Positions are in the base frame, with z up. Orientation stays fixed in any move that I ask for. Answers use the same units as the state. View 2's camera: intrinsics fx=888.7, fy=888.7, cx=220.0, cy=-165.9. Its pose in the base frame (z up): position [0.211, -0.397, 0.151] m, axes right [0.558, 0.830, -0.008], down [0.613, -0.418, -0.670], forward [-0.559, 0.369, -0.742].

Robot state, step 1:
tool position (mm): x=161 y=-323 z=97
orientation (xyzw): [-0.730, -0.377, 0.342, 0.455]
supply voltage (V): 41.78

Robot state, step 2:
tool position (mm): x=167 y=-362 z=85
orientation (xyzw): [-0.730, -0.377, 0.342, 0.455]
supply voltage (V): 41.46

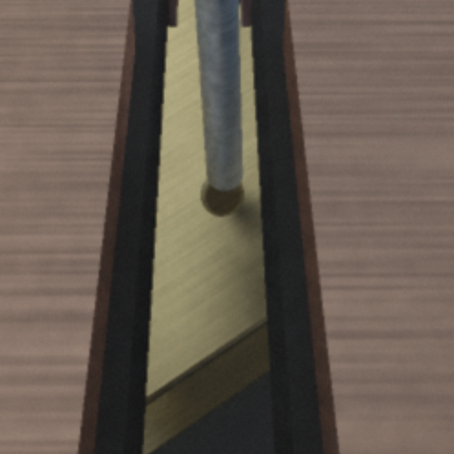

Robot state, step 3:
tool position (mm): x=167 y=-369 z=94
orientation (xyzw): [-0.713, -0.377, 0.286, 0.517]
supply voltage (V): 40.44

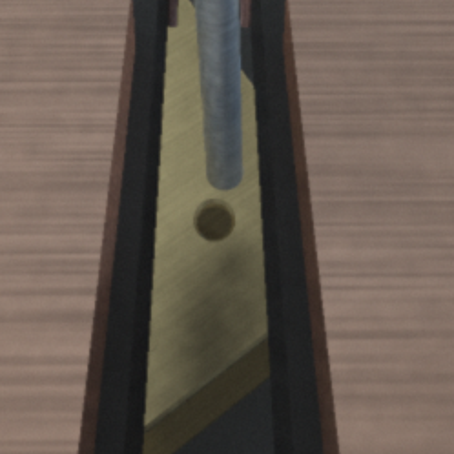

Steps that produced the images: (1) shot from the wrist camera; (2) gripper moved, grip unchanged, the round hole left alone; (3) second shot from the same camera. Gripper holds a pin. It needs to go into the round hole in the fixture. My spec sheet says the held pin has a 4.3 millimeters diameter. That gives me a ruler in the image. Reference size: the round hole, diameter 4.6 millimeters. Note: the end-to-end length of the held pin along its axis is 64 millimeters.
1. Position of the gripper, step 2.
x=167 y=-362 z=85
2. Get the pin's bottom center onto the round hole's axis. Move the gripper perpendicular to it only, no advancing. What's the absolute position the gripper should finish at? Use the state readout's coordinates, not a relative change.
x=166 y=-370 z=94
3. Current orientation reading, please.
[-0.713, -0.377, 0.286, 0.517]
